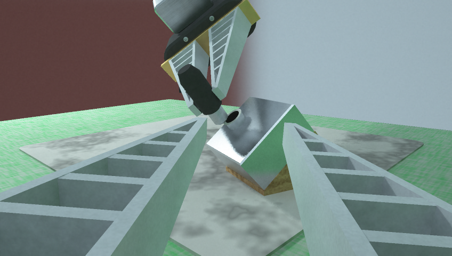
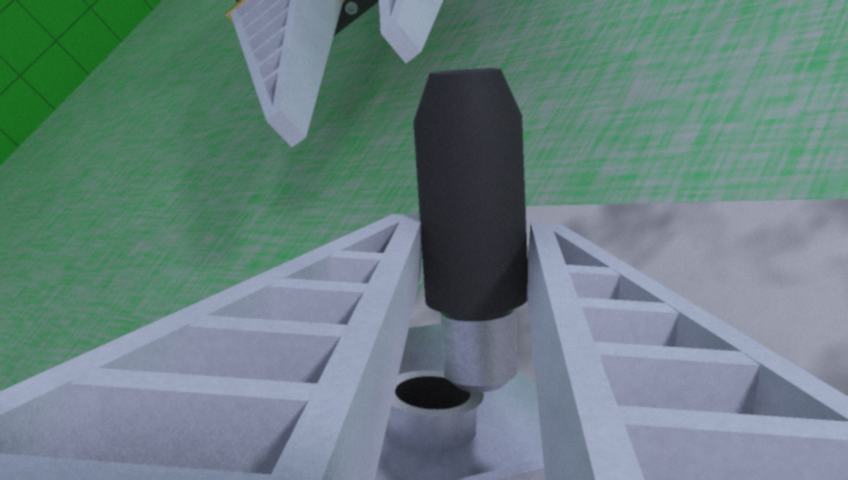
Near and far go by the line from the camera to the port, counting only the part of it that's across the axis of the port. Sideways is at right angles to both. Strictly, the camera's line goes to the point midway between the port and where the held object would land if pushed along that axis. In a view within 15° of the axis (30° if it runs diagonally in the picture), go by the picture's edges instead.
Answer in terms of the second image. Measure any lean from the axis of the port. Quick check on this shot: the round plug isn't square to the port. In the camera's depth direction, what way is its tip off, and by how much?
Toward the camera, 3°

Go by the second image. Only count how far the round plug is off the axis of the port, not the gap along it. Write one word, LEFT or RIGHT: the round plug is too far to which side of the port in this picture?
RIGHT

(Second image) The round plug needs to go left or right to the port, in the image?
Left

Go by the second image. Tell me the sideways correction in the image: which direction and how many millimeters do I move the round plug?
Left, 7.7 mm

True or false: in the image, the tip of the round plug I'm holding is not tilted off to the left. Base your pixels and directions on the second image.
True

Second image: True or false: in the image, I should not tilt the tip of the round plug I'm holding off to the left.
False
